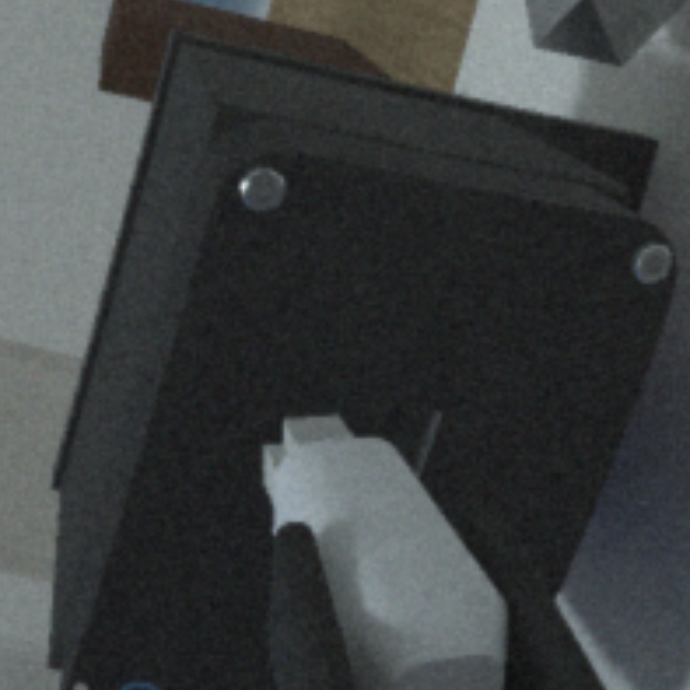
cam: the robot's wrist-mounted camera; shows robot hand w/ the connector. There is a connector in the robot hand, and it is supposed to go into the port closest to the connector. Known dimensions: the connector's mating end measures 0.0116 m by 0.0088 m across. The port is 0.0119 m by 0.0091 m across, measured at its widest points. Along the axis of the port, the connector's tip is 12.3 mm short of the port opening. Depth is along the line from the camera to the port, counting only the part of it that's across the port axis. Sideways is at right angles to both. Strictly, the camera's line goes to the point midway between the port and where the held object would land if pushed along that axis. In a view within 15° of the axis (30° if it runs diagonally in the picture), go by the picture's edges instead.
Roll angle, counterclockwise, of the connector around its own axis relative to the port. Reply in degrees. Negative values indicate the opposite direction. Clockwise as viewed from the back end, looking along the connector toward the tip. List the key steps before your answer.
Across its tip, its midline runs from (273, 462) to (345, 456)
Matched to the port, that would run from (274, 454) to (343, 464)
So it's rolled about 14° counterclockwise
Answer: +14

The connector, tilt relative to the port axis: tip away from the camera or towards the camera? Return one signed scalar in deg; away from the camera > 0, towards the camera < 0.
+3

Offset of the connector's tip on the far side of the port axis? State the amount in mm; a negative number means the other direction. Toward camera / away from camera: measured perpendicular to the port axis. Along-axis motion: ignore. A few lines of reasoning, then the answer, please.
Tip at (309, 459), port at (405, 446)
Gap along the axis ≈ 12.3 mm
Pushed straight in, it lands at (294, 417)
Its miss has a component of 73.1 px towards the camera
Scale that way ≈ 6.37 px/mm
Offset = 73.1 / 6.37 = 11.5 mm
Answer: -11.5

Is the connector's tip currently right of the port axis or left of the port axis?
Left

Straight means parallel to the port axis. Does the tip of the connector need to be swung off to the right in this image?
Yes.

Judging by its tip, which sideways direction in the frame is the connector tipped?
Left

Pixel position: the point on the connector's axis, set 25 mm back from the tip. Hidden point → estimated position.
(357, 552)

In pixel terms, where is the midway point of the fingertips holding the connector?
(383, 576)

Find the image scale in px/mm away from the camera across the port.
6.1

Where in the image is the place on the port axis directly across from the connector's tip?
(429, 488)
